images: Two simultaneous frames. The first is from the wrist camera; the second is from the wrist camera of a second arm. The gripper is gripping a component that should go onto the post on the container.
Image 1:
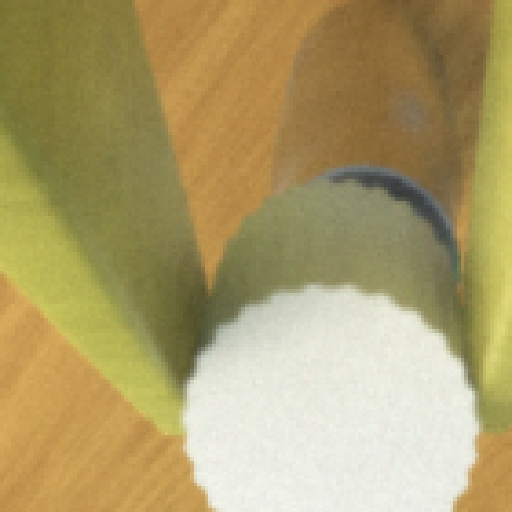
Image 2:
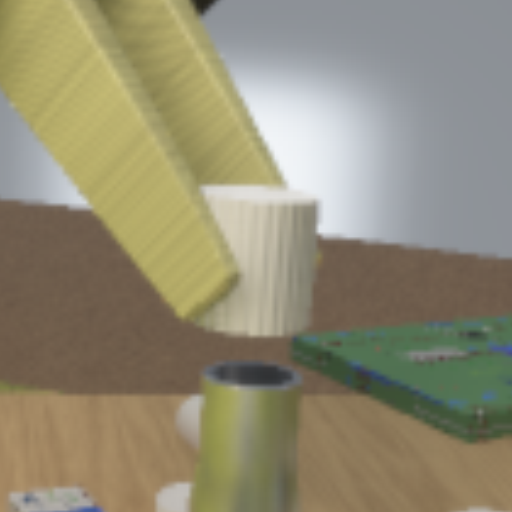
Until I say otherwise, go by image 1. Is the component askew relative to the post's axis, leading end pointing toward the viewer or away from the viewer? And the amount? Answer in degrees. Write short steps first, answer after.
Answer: Leading end at (337, 315)
30 mm back along its center line: (331, 437)
If it were straight, that would be at (328, 436)
The difference has a component of 1.6 px away from the viewer
At about 9.88 px/mm, that's 1.6 / 9.88 = 0.2 mm
Its tail end leans asin(0.2 / 30) = 0° that way
Final answer: 0°
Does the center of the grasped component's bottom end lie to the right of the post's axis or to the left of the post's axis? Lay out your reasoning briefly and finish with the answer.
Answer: Leading end at (337, 315), post at (363, 274)
Gap along the axis ≈ 13.6 mm
Pushed straight on, it lands at (340, 272)
Its miss has a component of 23.8 px to the left
Scale that way ≈ 8.16 px/mm
Offset = 23.8 / 8.16 = 2.9 mm
Final answer: Left
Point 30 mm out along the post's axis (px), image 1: (360, 378)
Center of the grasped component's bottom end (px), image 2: (248, 320)
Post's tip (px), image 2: (253, 374)
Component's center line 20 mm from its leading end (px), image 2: (255, 236)
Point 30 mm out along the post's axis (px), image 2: (261, 250)
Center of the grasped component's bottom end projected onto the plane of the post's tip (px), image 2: (245, 376)
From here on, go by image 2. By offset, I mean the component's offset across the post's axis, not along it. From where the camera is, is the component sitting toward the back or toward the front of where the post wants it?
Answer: front
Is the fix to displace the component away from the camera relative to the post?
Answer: Yes
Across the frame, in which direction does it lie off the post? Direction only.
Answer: left
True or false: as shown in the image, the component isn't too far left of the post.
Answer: False
